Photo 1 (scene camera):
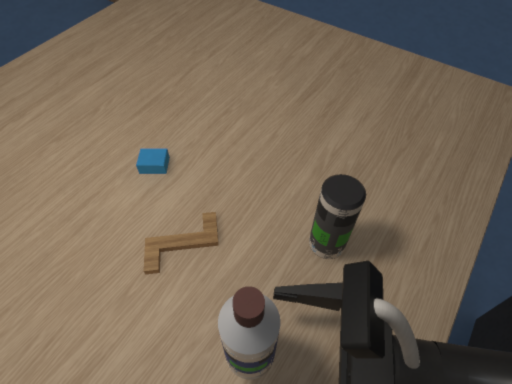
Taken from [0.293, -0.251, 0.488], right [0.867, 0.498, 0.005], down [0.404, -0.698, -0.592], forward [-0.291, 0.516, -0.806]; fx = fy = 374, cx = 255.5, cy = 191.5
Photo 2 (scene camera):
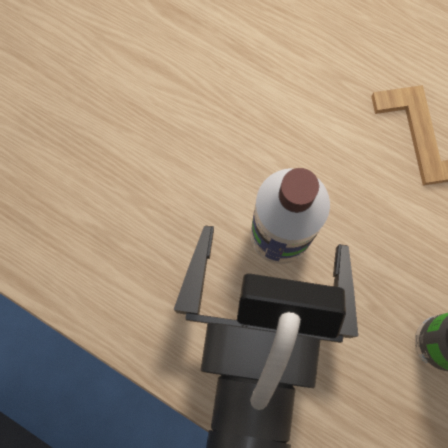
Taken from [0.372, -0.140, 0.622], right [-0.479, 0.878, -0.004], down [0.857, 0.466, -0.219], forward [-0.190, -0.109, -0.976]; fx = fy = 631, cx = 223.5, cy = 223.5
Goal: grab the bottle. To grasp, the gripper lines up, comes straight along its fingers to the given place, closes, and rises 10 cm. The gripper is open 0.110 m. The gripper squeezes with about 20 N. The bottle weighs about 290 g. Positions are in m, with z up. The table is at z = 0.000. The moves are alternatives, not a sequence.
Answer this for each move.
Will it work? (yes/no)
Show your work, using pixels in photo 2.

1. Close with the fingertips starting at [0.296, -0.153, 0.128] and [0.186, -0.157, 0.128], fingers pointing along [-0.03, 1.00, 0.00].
Open fingertips: [258, 271] and [317, 152]
Their height above the table: 0.128 m
Way in: clear.
The fingers overlap it by 0.030 m from their tips.
Width at the pads: 0.060 m
Once gripped, the pads press on it about 5° from head-on.
Weight: about 290 g
Center of mass: [287, 217]
The pads can hold that.
Answer: yes

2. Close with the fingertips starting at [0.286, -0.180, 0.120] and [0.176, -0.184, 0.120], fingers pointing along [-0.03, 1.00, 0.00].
Open fingertips: [234, 246] and [293, 131]
Their height above the table: 0.120 m
Way in: clear.
The fingers overlap it by 0.003 m from their tips.
They meet a corner or a slope.
That's too steep for friction to hold.
Answer: no

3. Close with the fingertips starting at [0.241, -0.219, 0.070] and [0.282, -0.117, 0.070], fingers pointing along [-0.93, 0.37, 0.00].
Open fingertips: [219, 193] and [298, 287]
Their height above the table: 0.070 m
Way in: clear.
Between the pads: nothing. They close 0.002 m short of it.
Answer: no

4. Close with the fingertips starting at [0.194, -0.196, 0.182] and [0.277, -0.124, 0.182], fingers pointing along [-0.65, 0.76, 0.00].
Open fingertips: [275, 113] and [311, 256]
Their height above the table: 0.182 m
Way in: clear.
The fingers overlap it by 0.008 m from their tips.
They meet a corner or a slope.
That's too steep for friction to hold.
Answer: no

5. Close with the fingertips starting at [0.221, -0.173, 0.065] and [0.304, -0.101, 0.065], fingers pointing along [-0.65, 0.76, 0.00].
Open fingertips: [274, 199] and [303, 317]
Their height above the table: 0.065 m
Way in: a finger hits the bottle at [258, 204].
Answer: no
